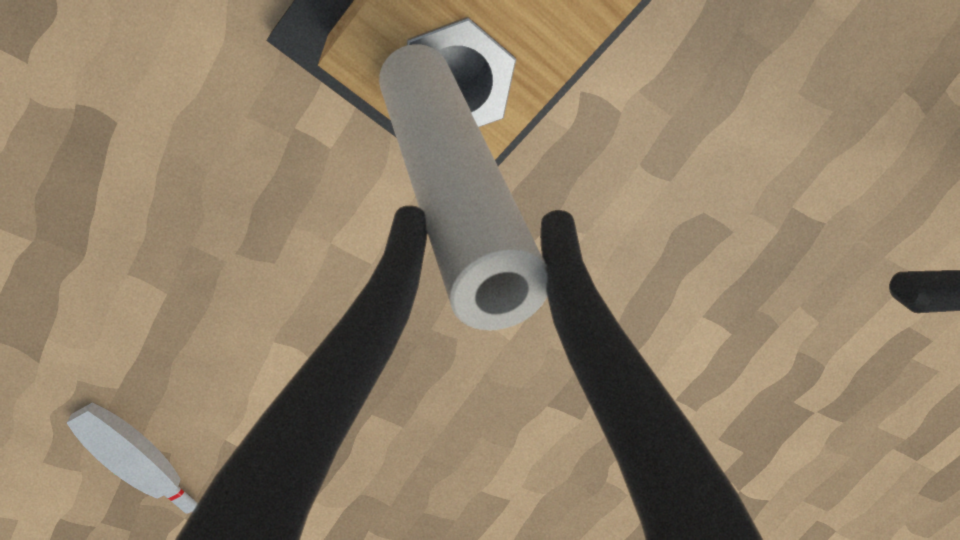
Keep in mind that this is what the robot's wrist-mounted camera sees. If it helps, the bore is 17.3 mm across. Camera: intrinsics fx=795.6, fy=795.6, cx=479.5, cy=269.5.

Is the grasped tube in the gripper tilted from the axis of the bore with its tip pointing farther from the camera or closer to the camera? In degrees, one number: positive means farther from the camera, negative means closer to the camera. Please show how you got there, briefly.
Tip at (414, 78)
50 mm back along its center line: (462, 195)
If it were straight, that would be at (414, 166)
The difference has a component of 35.1 px farther from the camera
At about 4.93 px/mm, that's 35.1 / 4.93 = 7.1 mm
Its back end leans asin(7.1 / 50) = 8° that way, so its tip points closer to the camera
Final answer: -8

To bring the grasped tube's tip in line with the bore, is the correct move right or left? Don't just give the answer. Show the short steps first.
Tip at (414, 78), bore at (457, 81)
Gap along the axis ≈ 2.5 mm
Pushed straight in, it lands at (414, 75)
Its miss has a component of 41.9 px left
Scale that way ≈ 4.2 px/mm
Offset = 41.9 / 4.2 = 10.0 mm
Final answer: Right

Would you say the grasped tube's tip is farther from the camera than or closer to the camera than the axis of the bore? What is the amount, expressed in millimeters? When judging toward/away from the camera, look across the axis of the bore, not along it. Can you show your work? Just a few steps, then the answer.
Tip at (414, 78), bore at (457, 81)
Gap along the axis ≈ 2.5 mm
Pushed straight in, it lands at (414, 75)
Its miss has a component of 8.9 px closer to the camera
Scale that way ≈ 4.1 px/mm
Offset = 8.9 / 4.1 = 2.2 mm
Final answer: 2.2 mm closer

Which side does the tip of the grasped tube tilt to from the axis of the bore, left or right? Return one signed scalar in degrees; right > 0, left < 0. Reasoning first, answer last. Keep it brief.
Tip at (414, 78)
50 mm back along its center line: (462, 195)
If it were straight, that would be at (414, 166)
The difference has a component of 44.7 px right
At about 5.42 px/mm, that's 44.7 / 5.42 = 8.2 mm
Its back end leans asin(8.2 / 50) = 9° that way, so its tip points left
Final answer: -9
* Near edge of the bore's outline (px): (455, 45)
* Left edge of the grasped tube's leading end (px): (379, 83)
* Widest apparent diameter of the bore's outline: 72 px
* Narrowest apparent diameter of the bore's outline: 70 px
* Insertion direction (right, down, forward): [-0.07, -0.52, 0.85]
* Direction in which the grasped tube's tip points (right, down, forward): [-0.24, -0.62, 0.75]
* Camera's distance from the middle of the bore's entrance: 19.6 cm
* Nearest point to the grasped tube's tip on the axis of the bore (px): (457, 84)
